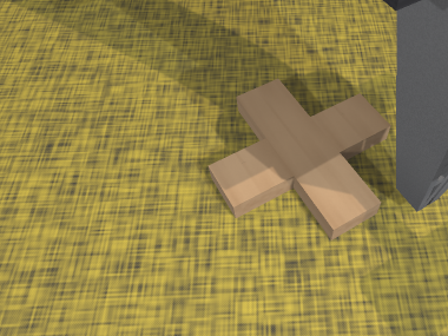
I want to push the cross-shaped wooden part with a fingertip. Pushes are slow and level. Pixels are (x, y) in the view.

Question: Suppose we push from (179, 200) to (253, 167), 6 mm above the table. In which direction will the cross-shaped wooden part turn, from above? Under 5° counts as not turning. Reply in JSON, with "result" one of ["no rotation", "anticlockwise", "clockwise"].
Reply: {"result": "no rotation"}
